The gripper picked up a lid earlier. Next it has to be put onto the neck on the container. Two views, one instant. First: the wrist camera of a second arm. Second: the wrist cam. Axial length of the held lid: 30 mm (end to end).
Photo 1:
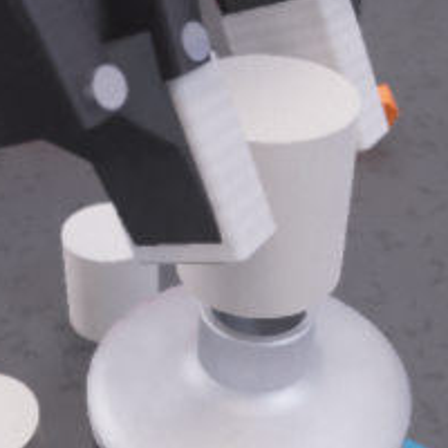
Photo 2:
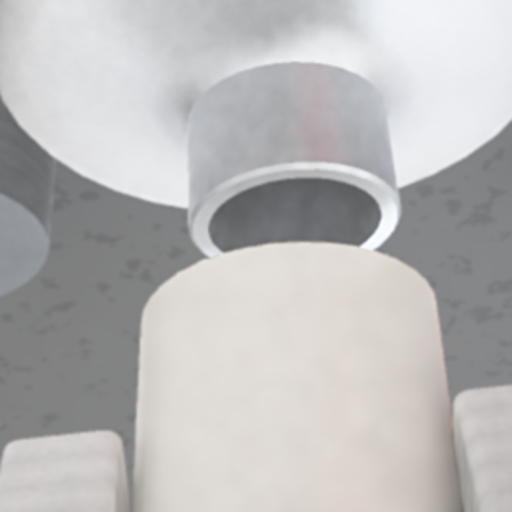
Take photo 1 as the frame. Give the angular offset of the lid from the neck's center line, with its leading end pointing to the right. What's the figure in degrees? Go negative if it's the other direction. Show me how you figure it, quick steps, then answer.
Leading end at [258, 263]
30 mm back along its center line: [266, 96]
If it were straight, that would be at [273, 95]
The difference has a component of 6.9 px to the left
At about 7.22 px/mm, that's 6.9 / 7.22 = 1.0 mm
Its tail end leans asin(1.0 / 30) = 2° that way, so its leading end points to the right
Answer: 2

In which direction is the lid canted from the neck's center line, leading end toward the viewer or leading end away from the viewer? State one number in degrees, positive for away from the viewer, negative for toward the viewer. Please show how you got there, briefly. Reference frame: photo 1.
Leading end at [258, 263]
30 mm back along its center line: [266, 96]
If it were straight, that would be at [273, 95]
The difference has a component of 1.2 px toward the viewer
At about 3.22 px/mm, that's 1.2 / 3.22 = 0.4 mm
Its tail end leans asin(0.4 / 30) = 1° that way, so its leading end points away from the viewer
Answer: 1

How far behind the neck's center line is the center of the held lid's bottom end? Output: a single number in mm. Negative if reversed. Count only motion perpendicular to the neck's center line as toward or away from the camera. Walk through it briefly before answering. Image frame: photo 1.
Photo 1: leading end at [258, 263], neck at [258, 302]
Photo 2: leading end at [290, 316], neck at [295, 224]
Let g be the gap along the axis, d the offset away from photo 1's camera, and s the offset to the right in photo 1
s ≈ -0.6 mm
In photo 1 it looks 6.1 mm out along the axis: 0.75 g + 0.66 d = 6.1
In photo 2 it looks 7.8 mm out along the axis: 0.87 g - 0.23 d + 0.43 s = 7.8
Solving: g = 9.0 mm, d = -1.0 mm
Answer: -1.0

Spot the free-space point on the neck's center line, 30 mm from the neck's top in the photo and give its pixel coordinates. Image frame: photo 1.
[273, 147]

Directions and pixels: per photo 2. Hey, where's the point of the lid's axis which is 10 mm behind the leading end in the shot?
[295, 430]

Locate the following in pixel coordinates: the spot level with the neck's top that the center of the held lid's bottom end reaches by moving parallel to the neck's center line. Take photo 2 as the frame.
[283, 225]

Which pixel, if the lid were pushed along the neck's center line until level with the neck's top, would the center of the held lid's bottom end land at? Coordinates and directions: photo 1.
[254, 305]
